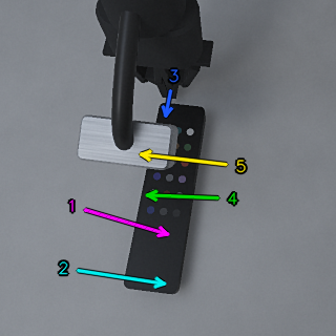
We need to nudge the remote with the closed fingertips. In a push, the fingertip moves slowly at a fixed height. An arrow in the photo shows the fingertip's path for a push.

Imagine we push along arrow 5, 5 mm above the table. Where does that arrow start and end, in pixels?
From (226, 164) to (141, 154)

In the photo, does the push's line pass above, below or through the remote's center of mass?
Above it

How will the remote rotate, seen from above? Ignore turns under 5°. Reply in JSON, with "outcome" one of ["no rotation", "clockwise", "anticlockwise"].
{"outcome": "anticlockwise"}
